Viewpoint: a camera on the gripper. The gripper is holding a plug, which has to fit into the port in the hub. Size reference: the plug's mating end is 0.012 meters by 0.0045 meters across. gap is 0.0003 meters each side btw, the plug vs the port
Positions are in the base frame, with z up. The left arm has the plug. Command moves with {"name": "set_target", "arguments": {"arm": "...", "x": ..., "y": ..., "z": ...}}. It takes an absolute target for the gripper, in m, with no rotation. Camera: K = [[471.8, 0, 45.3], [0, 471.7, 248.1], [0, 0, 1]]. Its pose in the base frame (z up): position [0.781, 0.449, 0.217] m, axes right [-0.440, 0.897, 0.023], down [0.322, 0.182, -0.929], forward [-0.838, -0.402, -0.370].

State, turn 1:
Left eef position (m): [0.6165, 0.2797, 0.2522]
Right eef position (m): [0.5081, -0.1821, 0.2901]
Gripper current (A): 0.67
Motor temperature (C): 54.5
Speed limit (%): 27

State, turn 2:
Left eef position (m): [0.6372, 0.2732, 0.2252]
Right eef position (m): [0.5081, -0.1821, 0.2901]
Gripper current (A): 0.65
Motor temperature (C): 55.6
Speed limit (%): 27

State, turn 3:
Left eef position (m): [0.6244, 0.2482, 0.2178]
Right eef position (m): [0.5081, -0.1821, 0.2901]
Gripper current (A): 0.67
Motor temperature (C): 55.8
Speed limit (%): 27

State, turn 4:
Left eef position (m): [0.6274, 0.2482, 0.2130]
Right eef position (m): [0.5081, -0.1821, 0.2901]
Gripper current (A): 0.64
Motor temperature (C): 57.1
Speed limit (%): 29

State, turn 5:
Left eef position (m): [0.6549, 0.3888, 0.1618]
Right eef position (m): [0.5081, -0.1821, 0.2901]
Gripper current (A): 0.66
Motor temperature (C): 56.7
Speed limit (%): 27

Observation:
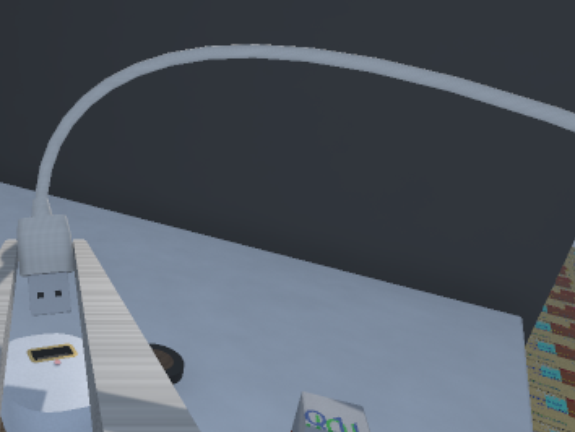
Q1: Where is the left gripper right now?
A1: [0.6549, 0.3888, 0.1618]
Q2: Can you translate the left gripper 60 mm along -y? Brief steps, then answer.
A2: Now at [0.6549, 0.3888, 0.1618]
Move by [0.0000, -0.0600, 0.0000]
x: 0.6549 + 0.0000 = 0.6549
y: 0.3888 - 0.0600 = 0.3288
z: 0.1618 + 0.0000 = 0.1618
=> {"name": "set_target", "arguments": {"arm": "left", "x": 0.6549, "y": 0.3288, "z": 0.1618}}
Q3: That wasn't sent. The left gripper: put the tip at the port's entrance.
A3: {"name": "set_target", "arguments": {"arm": "left", "x": 0.6564, "y": 0.3902, "z": 0.1494}}
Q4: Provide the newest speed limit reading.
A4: 27%
